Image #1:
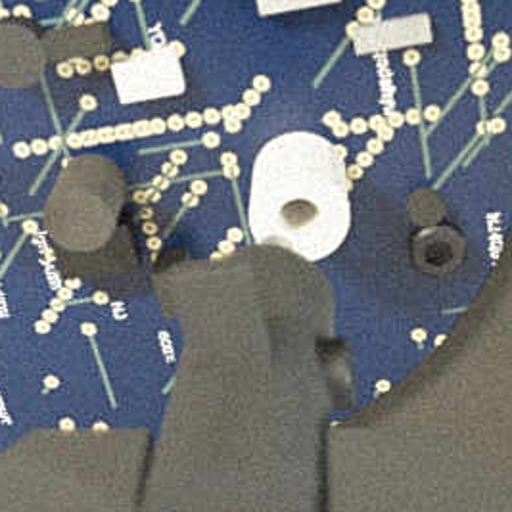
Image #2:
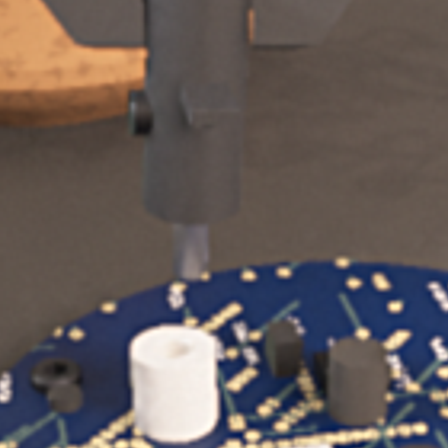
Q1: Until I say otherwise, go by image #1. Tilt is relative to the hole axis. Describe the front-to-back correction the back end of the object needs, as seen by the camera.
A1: Leaning away from the camera
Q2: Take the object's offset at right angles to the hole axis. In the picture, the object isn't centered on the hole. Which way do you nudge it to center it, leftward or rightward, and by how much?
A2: Rightward, 2.3 mm
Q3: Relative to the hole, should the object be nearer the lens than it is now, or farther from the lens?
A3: Farther
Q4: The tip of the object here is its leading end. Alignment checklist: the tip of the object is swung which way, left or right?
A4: right
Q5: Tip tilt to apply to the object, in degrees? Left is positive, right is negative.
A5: +3°
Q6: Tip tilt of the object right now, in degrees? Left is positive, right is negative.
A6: -3°
